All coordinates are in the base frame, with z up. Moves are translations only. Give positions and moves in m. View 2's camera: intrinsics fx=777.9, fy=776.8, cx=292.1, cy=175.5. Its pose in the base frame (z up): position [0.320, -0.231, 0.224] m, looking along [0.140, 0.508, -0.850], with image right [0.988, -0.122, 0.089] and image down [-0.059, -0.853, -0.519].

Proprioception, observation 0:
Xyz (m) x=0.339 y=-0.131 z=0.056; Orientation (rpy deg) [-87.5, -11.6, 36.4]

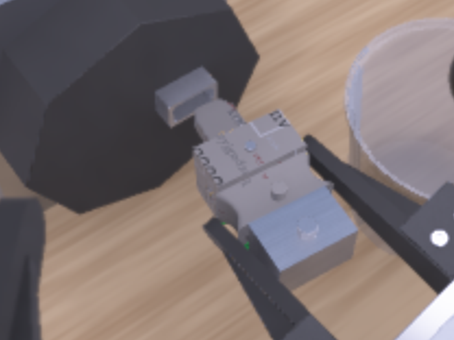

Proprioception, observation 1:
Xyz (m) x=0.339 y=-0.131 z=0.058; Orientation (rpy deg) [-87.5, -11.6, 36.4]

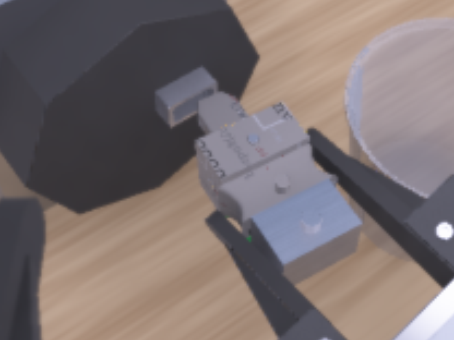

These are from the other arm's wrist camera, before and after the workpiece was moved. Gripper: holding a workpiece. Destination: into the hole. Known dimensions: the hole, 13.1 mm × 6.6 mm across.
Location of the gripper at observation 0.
x=0.339 y=-0.131 z=0.056
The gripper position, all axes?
x=0.339 y=-0.131 z=0.058
